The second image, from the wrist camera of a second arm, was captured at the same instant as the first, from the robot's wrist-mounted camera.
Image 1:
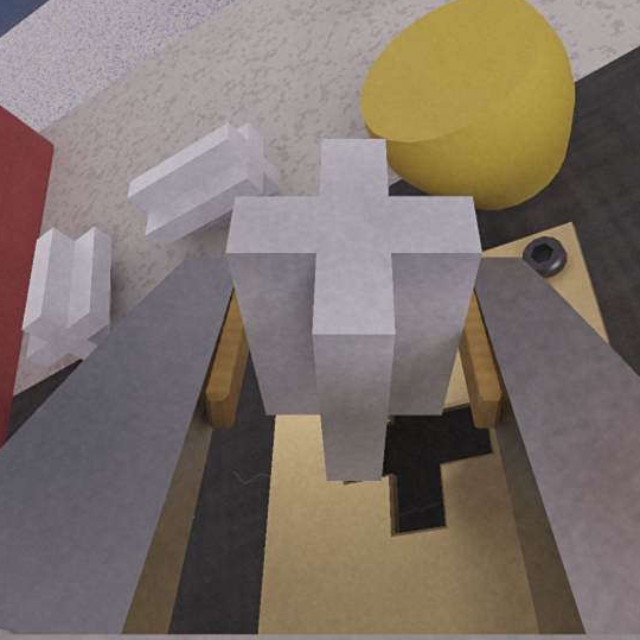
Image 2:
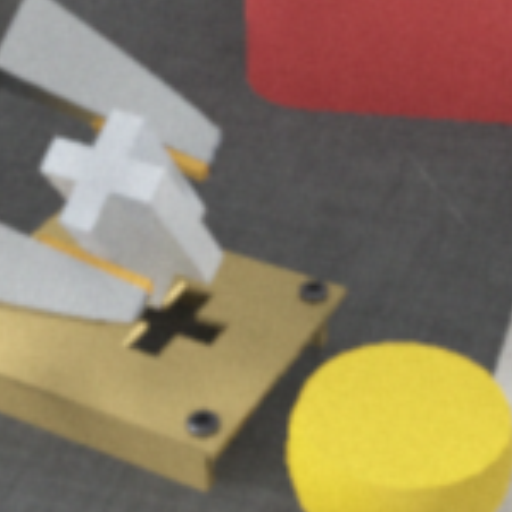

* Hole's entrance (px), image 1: (412, 440)
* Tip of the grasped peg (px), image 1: (354, 390)
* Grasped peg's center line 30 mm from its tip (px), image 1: (353, 260)
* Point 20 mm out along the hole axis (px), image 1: (342, 393)
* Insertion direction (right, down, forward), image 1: [0.53, 0.57, 0.63]
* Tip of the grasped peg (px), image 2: (167, 253)
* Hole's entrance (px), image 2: (170, 318)
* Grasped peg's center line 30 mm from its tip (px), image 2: (113, 184)
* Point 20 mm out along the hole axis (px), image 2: (163, 242)
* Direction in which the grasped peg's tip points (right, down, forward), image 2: [0.27, 0.26, 0.93]
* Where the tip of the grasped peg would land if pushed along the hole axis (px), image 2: (173, 321)
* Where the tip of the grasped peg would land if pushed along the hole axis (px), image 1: (415, 432)

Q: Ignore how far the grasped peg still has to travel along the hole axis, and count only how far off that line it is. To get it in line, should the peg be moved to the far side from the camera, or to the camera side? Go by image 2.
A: To the far side from the camera, 1.0 mm.

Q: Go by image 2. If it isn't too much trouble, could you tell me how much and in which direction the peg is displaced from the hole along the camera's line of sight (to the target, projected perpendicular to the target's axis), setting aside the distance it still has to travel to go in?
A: 1.0 mm toward the camera

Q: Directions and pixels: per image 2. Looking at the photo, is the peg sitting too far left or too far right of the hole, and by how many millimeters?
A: Too far right, 0.6 mm

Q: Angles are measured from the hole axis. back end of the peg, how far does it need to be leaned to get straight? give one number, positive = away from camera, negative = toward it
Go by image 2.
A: +27°

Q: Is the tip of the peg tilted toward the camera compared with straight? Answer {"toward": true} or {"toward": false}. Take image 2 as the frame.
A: {"toward": false}

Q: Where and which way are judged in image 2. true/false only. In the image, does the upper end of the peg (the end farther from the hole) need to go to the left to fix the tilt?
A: false

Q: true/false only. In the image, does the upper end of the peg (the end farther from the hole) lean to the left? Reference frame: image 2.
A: true

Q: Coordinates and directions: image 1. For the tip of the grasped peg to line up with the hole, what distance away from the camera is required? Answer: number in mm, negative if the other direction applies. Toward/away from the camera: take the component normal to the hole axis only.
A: -0.3
